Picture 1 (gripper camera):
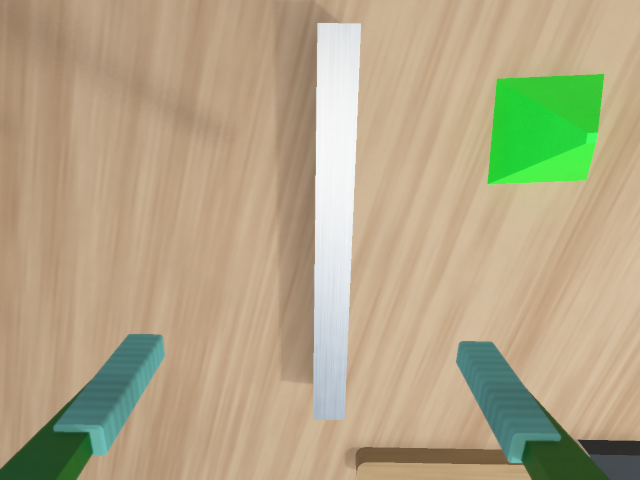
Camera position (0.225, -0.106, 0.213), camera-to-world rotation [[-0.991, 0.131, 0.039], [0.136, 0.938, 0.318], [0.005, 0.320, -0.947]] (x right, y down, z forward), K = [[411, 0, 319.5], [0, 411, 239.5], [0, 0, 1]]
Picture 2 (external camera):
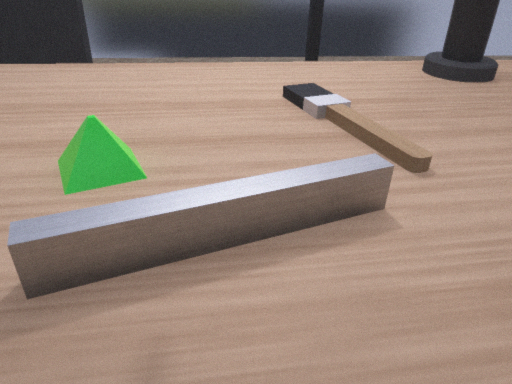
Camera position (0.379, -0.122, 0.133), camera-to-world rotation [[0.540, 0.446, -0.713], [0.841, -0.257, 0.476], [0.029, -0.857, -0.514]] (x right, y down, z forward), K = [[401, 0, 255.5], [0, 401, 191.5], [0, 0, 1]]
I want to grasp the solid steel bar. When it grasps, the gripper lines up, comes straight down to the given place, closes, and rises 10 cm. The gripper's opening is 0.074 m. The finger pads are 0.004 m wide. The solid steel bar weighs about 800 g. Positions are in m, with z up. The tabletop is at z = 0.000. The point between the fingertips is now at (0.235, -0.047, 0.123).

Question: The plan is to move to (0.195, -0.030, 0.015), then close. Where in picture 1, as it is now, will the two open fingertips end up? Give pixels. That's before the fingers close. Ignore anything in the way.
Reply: (324, 244) and (468, 248)

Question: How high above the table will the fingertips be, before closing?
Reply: 0.015 m

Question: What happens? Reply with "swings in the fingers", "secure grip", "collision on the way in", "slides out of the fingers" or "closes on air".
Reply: collision on the way in

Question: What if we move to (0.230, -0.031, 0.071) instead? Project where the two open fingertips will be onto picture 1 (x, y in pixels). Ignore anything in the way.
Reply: (235, 302) and (427, 306)

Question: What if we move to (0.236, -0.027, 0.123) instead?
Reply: (177, 409) and (452, 415)

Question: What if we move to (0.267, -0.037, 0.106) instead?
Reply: (89, 353) and (334, 358)
